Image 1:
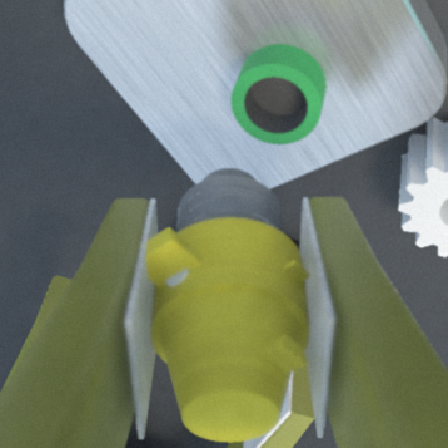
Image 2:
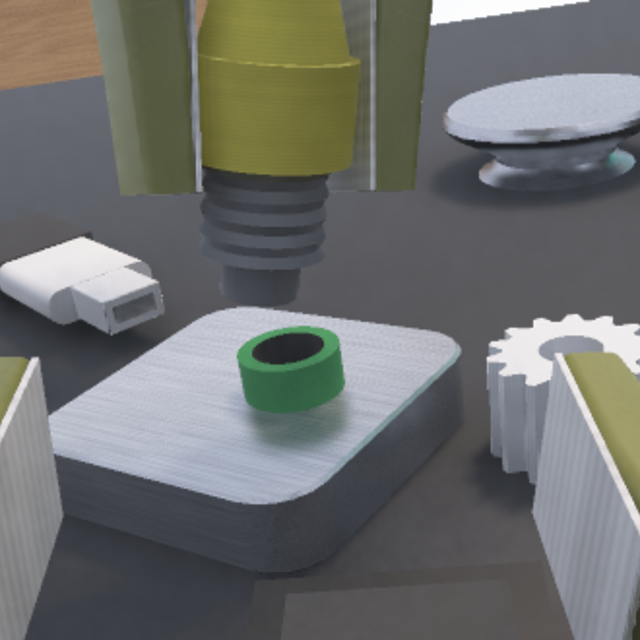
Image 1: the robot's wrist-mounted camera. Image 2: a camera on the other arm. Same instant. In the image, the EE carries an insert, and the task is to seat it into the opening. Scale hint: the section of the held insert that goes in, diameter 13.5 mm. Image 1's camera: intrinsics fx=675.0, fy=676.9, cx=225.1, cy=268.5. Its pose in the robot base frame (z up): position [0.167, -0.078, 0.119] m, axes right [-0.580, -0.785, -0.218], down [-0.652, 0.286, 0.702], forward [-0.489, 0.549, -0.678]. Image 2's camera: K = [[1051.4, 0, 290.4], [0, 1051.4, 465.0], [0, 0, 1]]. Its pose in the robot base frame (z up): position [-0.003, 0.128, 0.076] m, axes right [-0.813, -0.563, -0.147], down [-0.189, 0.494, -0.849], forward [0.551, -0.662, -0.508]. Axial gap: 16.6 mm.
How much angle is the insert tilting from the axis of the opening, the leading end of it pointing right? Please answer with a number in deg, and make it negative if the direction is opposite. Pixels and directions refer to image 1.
-12
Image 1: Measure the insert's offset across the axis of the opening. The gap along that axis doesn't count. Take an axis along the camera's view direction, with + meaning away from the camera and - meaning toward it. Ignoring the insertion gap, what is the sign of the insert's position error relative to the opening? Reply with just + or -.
+
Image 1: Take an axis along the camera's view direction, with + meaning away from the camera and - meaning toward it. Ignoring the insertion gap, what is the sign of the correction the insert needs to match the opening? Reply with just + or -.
-
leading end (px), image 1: (229, 191)
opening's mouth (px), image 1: (275, 106)
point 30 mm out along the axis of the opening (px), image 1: (248, 193)
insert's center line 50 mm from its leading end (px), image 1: (230, 392)
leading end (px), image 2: (259, 294)
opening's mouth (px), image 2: (288, 348)
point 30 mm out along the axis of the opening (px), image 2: (262, 194)
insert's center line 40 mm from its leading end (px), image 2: (272, 46)
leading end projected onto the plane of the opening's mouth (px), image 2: (274, 380)
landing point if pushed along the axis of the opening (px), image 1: (244, 146)
